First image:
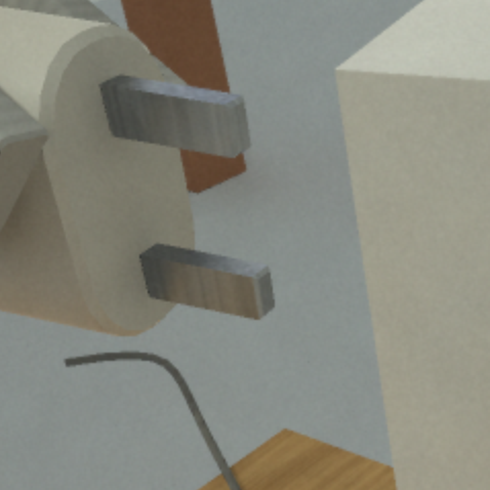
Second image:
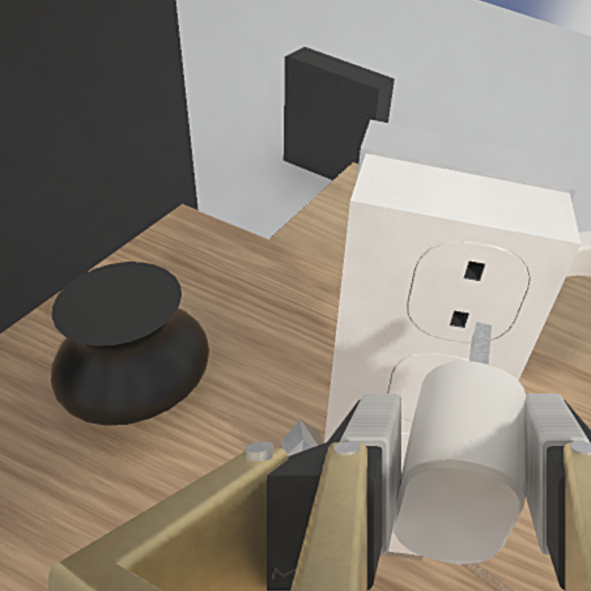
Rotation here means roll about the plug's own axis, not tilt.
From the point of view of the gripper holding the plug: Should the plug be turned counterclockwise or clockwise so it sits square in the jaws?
counterclockwise
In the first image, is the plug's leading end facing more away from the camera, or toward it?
toward
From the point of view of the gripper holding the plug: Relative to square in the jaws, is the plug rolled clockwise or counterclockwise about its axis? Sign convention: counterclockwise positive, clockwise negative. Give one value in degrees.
-11
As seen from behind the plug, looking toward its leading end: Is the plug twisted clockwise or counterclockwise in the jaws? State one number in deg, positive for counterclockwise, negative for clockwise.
-11
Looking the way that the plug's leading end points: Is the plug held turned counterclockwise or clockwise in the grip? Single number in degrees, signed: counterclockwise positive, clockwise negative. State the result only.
-11
